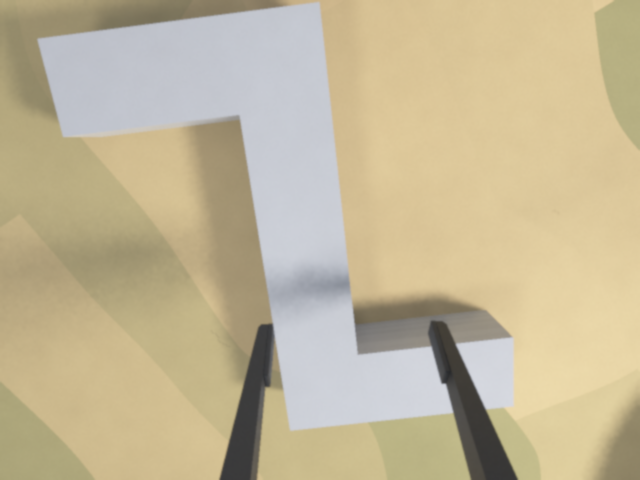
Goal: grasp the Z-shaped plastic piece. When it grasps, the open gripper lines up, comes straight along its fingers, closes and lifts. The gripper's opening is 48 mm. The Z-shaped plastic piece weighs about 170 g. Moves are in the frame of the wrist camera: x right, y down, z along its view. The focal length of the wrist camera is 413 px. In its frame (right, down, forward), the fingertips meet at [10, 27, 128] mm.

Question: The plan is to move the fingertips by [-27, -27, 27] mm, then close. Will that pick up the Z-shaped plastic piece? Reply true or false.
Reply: false

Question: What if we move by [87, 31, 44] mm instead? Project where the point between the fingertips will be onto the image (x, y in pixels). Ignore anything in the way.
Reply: [551, 379]
